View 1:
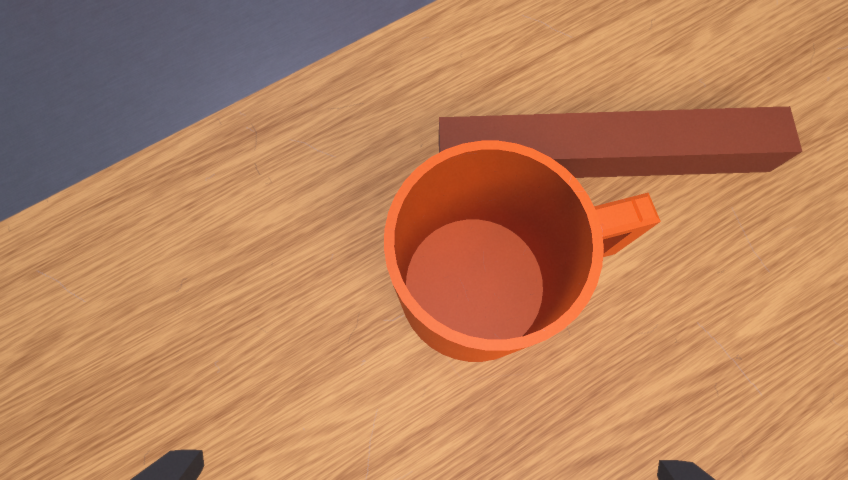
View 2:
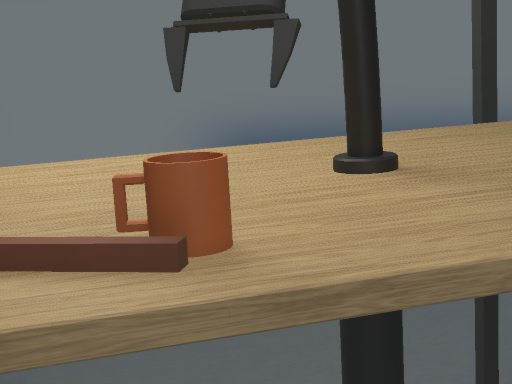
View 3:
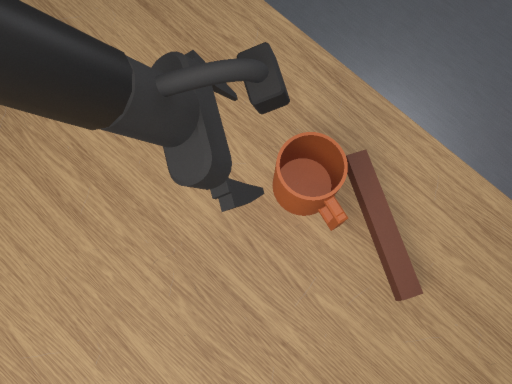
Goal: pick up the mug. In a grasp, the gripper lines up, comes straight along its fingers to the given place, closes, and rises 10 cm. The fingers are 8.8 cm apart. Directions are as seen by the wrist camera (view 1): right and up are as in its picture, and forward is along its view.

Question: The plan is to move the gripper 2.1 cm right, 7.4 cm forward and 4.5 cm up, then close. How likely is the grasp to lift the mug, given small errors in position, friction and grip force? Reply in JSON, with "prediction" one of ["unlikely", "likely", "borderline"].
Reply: {"prediction": "likely"}

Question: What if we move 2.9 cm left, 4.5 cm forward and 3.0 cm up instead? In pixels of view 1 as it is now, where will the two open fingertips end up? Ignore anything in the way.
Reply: [172, 284] and [479, 288]

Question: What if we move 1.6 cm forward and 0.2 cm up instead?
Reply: [235, 417] and [623, 425]

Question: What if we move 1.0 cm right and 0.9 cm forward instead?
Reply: [270, 437] and [685, 446]

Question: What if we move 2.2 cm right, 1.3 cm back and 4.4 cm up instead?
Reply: [299, 233] and [828, 239]

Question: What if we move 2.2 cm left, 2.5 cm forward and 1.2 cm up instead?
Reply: [160, 361] and [518, 368]

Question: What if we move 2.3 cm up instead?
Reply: [203, 339] and [658, 347]
